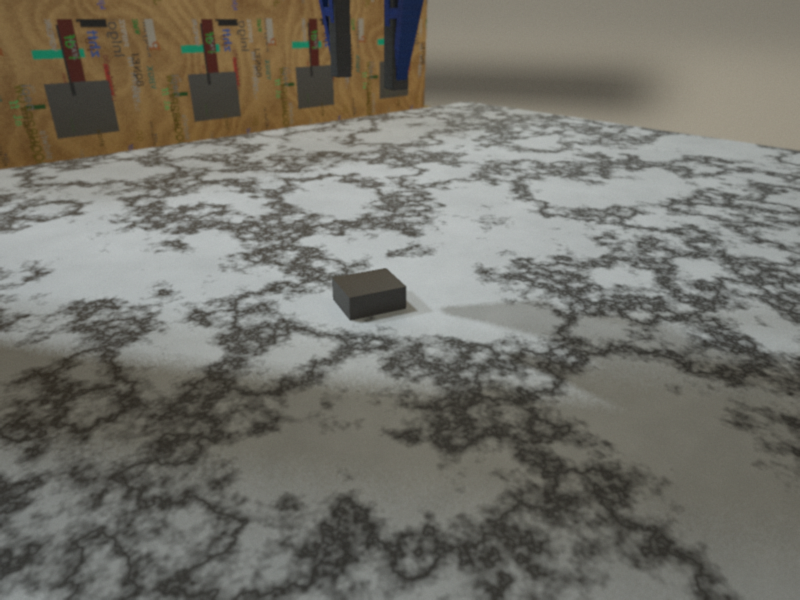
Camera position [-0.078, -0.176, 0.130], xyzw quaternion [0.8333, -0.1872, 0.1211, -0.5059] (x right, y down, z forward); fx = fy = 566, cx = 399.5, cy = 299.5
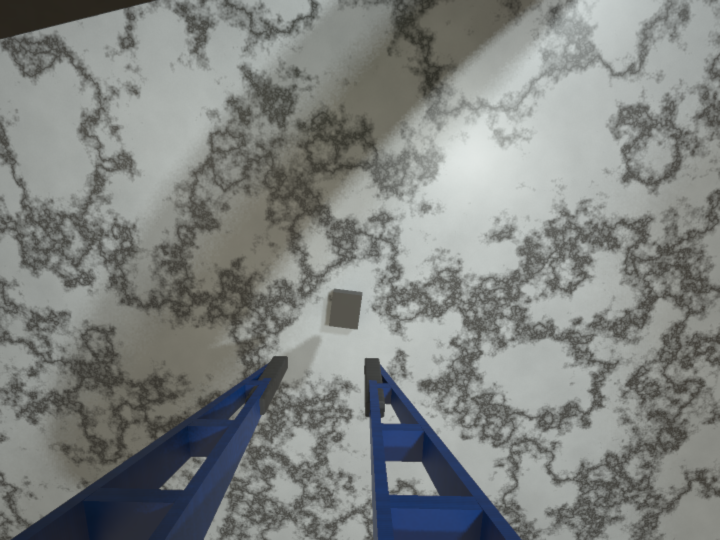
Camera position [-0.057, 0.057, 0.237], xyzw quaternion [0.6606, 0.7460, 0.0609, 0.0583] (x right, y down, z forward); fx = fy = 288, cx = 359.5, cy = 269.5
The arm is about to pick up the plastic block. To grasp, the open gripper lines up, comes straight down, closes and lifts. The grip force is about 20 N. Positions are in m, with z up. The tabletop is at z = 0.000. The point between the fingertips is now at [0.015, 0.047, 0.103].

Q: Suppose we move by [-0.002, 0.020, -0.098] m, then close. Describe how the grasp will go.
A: A finger hits the plastic block on the way in.

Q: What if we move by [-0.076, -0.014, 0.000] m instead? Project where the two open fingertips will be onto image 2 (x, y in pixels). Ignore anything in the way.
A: [270, 203] and [354, 205]

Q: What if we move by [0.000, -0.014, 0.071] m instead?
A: [164, 489] and [312, 492]
